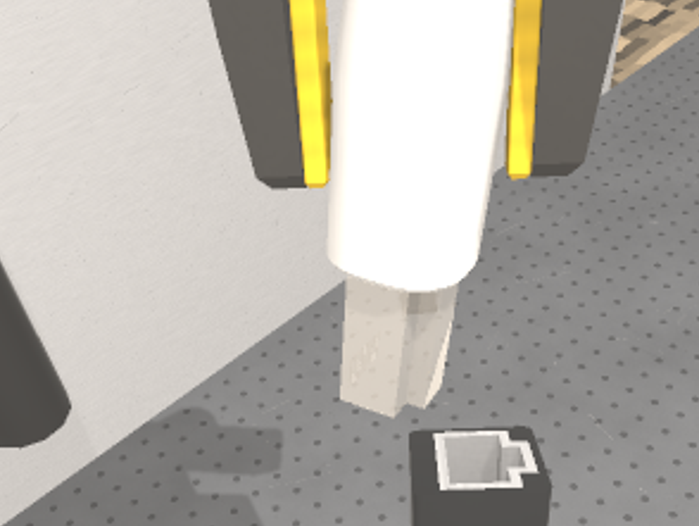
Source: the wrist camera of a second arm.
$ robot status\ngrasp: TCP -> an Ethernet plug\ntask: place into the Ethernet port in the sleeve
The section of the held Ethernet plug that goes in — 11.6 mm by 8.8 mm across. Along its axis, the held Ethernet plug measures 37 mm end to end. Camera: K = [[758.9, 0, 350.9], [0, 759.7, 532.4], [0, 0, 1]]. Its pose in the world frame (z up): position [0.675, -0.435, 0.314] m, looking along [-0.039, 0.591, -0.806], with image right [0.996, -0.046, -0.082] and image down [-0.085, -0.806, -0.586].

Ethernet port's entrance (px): [475, 458]
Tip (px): [388, 384]
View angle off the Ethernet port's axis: 62°
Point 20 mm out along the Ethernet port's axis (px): [480, 292]
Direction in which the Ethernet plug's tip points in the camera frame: [-0.06, 0.70, 0.71]
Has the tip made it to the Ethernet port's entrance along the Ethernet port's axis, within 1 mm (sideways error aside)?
No
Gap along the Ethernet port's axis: 10.2 mm
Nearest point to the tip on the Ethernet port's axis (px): [478, 379]
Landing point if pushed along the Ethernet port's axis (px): [391, 462]
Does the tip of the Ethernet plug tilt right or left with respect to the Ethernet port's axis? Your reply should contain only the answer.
Left
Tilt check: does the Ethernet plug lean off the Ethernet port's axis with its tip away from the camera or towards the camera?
Away
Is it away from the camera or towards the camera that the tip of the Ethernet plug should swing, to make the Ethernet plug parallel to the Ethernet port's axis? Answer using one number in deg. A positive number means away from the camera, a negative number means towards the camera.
-11
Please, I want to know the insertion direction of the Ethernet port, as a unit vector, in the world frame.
[-0.03, -0.34, -0.94]
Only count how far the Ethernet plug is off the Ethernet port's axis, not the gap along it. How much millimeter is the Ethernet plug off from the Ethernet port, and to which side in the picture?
10.2 mm to the left
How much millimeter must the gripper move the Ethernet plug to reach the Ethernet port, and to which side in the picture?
10.2 mm to the right
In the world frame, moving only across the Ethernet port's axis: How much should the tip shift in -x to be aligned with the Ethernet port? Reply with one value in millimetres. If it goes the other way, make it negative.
-10.2
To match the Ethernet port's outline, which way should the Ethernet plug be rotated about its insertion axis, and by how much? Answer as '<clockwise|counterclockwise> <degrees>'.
counterclockwise 24
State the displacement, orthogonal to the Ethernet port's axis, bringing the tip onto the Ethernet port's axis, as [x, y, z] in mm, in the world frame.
[10.2, -0.4, -0.2]
